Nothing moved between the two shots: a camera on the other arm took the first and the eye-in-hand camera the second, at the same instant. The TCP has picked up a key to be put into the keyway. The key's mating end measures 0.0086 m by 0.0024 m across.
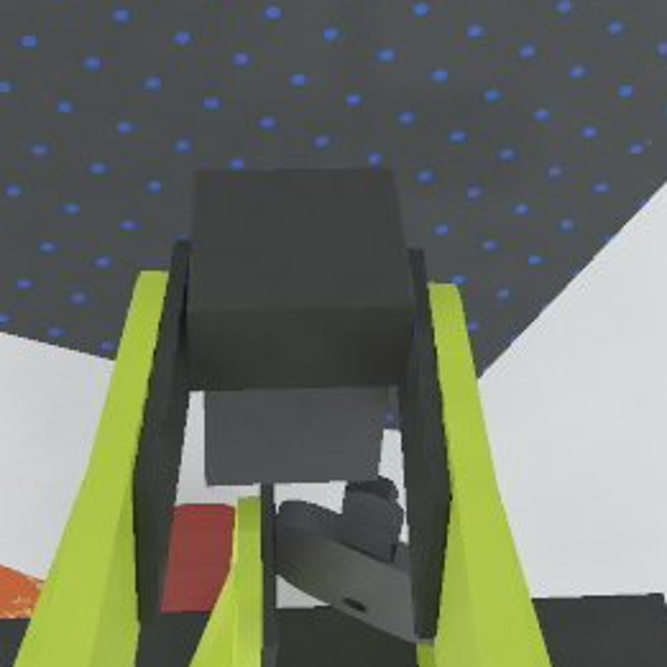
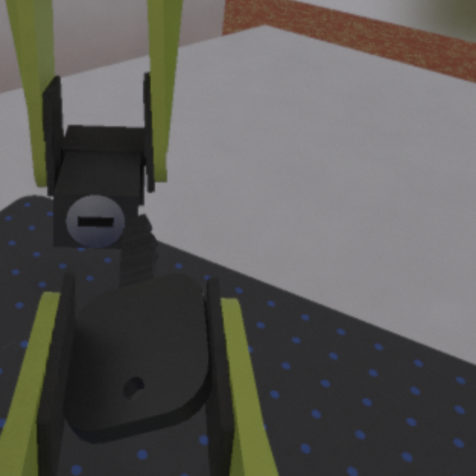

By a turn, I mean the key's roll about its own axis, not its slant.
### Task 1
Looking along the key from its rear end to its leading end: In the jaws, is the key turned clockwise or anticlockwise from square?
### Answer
Anticlockwise
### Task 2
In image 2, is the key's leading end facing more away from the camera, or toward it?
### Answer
Away
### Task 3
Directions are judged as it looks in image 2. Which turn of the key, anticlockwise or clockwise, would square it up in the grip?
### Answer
Clockwise
